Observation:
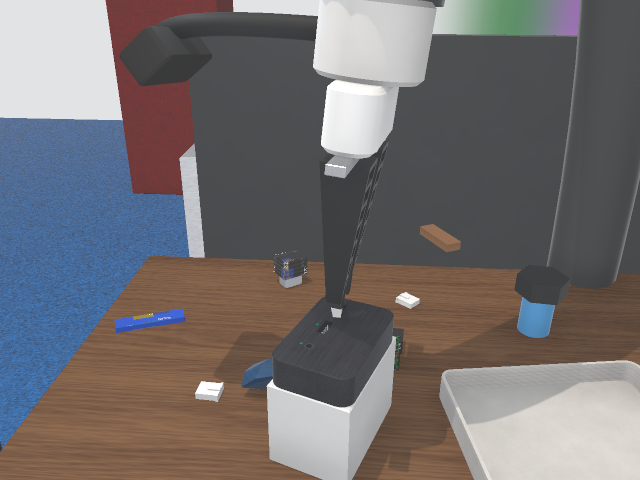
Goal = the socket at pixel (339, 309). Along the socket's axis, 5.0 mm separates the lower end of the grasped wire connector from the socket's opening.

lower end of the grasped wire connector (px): [335, 312]
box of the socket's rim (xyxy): [331, 303, 347, 316]
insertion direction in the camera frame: [0.00, 0.90, 0.43]
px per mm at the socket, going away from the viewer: 0.7
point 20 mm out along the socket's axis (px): [340, 285]
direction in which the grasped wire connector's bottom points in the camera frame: [-0.11, 0.91, 0.40]
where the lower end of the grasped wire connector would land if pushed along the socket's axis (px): [335, 318]
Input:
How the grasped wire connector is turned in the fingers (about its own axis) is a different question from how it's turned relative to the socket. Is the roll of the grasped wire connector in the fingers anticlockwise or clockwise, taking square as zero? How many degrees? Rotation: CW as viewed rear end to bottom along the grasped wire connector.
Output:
anticlockwise, 19 degrees
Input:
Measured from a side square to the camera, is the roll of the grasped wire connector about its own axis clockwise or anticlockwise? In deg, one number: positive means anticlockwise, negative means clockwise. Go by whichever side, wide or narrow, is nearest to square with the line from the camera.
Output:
10
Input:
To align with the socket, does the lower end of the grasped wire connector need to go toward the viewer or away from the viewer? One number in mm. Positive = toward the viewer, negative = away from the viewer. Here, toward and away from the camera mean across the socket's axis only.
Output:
-11
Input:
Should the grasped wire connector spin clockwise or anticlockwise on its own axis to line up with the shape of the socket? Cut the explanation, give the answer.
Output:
clockwise
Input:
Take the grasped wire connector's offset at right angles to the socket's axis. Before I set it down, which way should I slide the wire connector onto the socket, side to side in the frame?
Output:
Right
